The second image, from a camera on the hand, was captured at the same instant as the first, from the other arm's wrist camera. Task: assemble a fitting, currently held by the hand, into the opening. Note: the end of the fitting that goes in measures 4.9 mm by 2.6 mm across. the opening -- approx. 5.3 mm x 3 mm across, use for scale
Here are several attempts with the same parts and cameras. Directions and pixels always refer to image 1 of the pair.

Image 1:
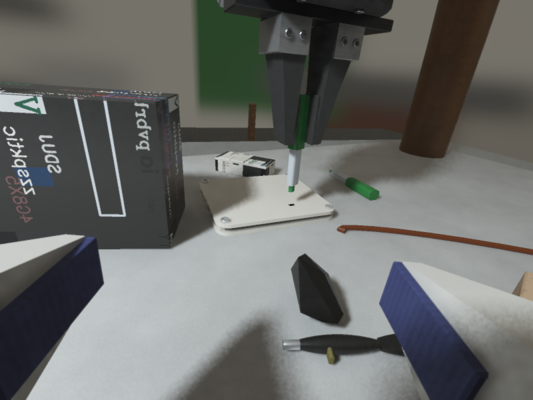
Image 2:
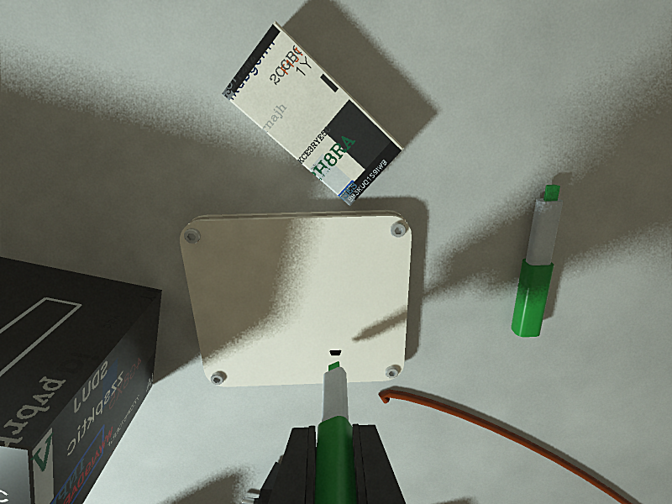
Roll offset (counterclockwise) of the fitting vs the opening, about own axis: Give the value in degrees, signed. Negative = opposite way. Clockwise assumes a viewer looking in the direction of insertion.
27
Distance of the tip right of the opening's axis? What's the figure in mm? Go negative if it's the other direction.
-1
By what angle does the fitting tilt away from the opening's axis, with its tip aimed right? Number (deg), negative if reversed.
1
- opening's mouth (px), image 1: (291, 204)
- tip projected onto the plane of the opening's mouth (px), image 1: (290, 204)
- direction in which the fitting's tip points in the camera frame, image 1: [-0.05, 0.90, 0.43]

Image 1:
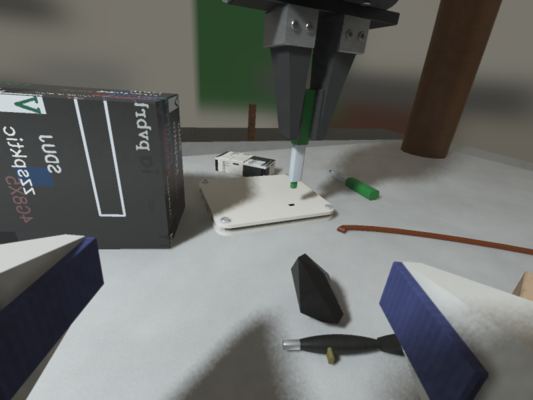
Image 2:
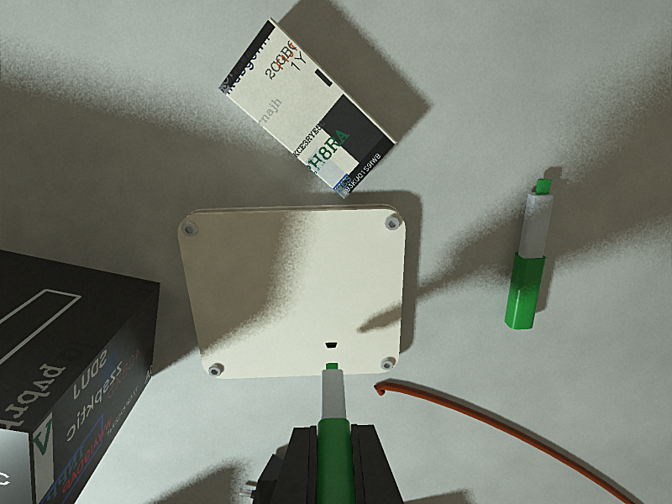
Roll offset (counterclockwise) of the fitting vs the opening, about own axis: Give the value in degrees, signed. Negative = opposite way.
0
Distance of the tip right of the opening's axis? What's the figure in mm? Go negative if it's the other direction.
0
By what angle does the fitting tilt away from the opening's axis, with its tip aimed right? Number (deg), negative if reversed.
0
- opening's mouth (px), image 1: (291, 204)
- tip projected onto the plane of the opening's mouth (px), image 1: (291, 204)
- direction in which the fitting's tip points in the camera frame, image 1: [-0.07, 0.90, 0.42]

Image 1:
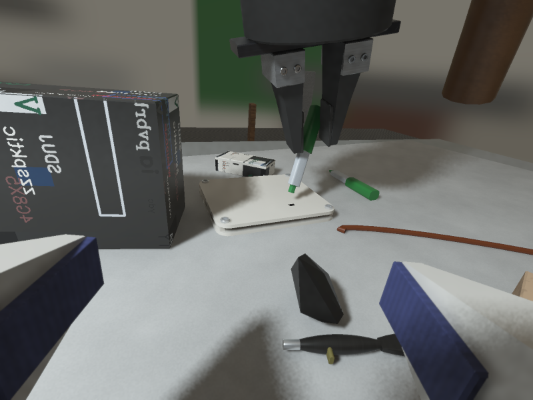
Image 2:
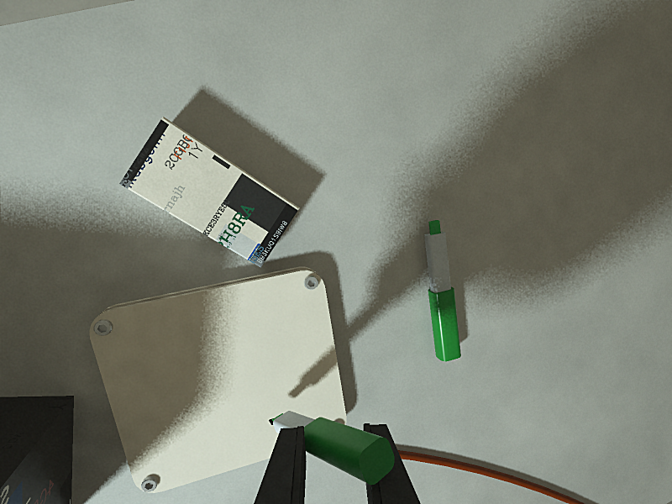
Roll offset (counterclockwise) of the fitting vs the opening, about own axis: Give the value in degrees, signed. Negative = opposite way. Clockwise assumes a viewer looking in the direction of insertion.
6
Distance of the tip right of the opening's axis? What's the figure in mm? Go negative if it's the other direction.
-1
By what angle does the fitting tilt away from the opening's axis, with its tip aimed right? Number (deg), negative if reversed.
-10
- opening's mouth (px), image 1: (291, 204)
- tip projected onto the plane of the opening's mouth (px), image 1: (290, 201)
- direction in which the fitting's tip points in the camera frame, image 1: [-0.30, 0.96, 0.01]

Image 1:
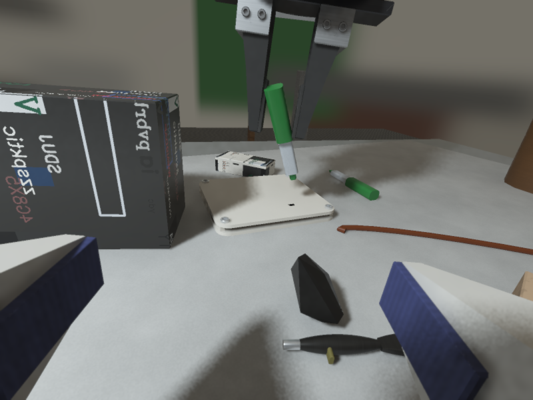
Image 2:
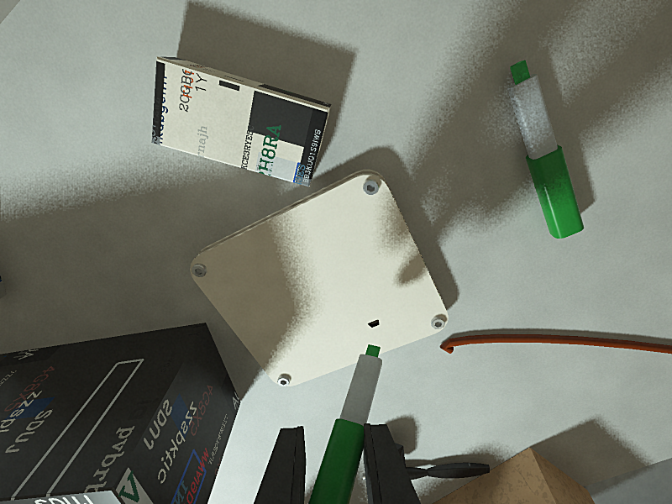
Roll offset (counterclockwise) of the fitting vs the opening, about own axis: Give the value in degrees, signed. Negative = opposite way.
-25
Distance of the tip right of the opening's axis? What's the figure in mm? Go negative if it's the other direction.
-1
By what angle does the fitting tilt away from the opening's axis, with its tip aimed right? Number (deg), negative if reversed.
15
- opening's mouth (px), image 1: (291, 204)
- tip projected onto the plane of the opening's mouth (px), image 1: (290, 202)
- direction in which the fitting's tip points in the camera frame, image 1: [0.23, 0.74, 0.63]

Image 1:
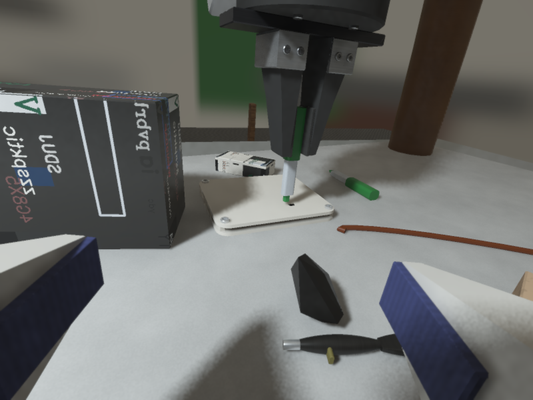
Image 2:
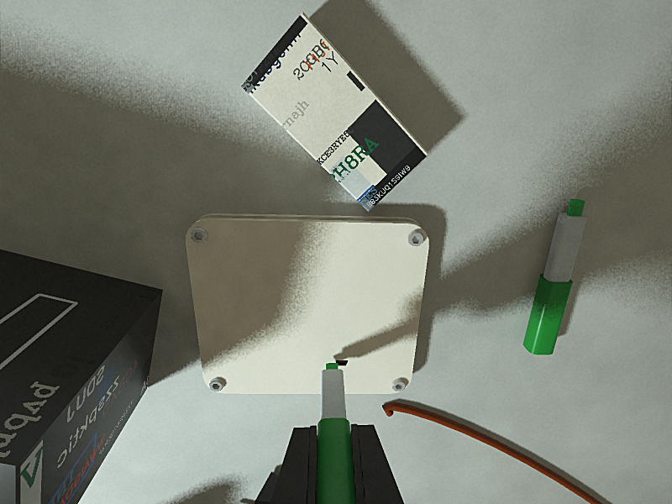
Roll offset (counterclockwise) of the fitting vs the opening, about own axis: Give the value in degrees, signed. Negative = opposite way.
3
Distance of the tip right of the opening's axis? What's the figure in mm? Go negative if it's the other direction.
-4
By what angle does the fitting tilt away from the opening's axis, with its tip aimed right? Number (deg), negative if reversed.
0
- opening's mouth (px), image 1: (291, 204)
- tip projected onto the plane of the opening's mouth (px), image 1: (285, 204)
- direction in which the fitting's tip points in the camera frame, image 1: [-0.07, 0.90, 0.42]
